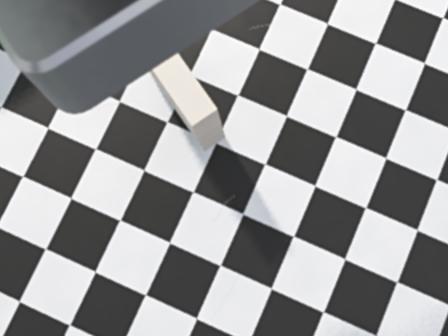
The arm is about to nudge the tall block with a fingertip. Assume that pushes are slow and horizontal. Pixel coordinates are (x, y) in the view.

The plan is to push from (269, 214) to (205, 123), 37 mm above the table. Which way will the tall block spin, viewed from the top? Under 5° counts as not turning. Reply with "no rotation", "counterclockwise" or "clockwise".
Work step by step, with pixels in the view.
In the view, it goes mostly up.
The center of mass is at (179, 87). Projected to the push's height, it's at (177, 83).
The push's line passes through the center of mass.
Pushing up, through the center of mass, slides it with almost no turn.
Answer: no rotation
